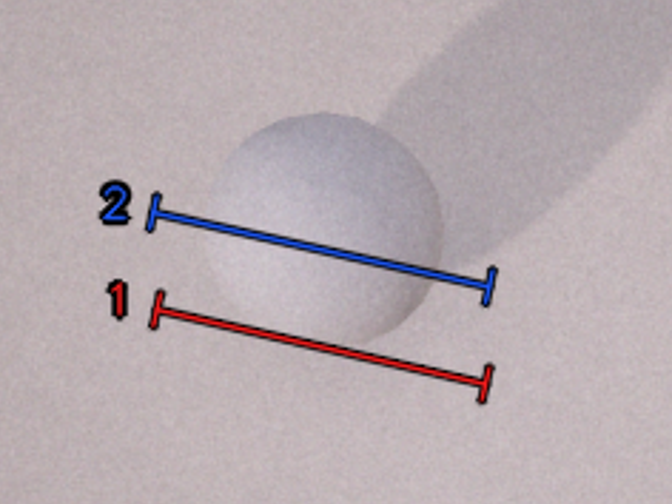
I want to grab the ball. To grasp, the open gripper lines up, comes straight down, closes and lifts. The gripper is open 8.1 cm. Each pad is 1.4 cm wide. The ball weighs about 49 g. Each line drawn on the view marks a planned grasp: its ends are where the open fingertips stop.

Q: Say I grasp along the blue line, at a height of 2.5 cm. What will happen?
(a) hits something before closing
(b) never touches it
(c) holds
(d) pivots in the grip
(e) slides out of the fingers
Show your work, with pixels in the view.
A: Open fingertips: (153, 212) and (489, 286)
Way in: clear.
The fingers overlap it by 2.8 cm from their tips.
Width at the pads: 5.3 cm
Once gripped, the pads press on it head-on.
Weight: about 49 g
Center of mass: (328, 232), 0.4 cm horizontally from the middle of where it's gripped
The pads can hold that.
Answer: c
